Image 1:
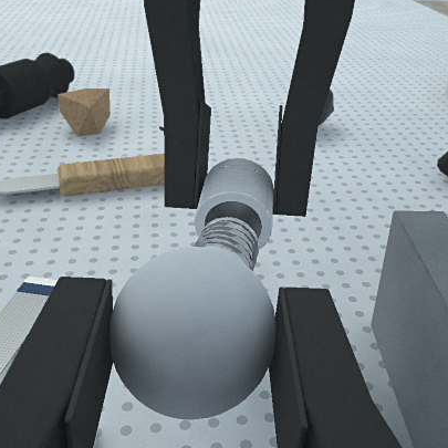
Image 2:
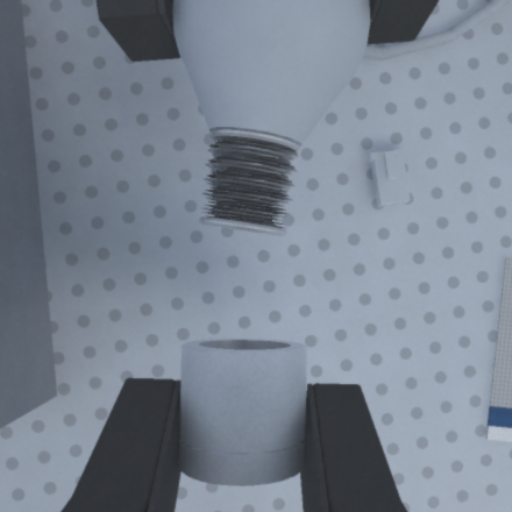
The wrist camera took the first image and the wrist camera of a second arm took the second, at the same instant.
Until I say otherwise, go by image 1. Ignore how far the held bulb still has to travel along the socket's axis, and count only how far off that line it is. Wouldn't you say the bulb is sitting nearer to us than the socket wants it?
Yes
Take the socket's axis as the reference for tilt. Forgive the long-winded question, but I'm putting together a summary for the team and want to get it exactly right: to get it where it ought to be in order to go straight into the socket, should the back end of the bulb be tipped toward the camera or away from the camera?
Away
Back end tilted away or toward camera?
toward
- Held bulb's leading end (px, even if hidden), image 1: (230, 242)
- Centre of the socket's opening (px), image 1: (233, 226)
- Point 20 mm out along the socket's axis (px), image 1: (227, 264)
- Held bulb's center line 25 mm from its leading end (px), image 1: (208, 295)
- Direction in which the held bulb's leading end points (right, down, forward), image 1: [0.18, -0.39, 0.90]
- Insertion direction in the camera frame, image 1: [0.06, -0.47, 0.88]
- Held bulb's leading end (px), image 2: (242, 230)
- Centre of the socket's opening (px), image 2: (245, 344)
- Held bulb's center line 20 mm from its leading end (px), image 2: (257, 121)
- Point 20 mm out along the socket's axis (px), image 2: (247, 244)
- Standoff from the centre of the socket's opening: 22.0 mm
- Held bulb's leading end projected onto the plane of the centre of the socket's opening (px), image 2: (240, 349)
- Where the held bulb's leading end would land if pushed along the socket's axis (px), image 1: (236, 202)
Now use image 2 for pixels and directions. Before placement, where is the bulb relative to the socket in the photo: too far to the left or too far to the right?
It's too far to the left.
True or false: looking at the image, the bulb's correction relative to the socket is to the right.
True
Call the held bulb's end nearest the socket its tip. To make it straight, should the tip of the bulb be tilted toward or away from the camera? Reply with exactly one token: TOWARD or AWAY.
TOWARD
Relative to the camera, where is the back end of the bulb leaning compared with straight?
Toward the camera
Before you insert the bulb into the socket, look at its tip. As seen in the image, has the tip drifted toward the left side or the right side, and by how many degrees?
The left side, 7 degrees
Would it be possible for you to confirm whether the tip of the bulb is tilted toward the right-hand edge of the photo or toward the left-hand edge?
It is tilted toward the left-hand edge.
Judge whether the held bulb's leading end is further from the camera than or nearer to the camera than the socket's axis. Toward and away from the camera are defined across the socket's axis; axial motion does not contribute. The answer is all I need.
Nearer
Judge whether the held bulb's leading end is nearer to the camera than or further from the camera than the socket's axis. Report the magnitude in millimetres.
8.7 mm nearer
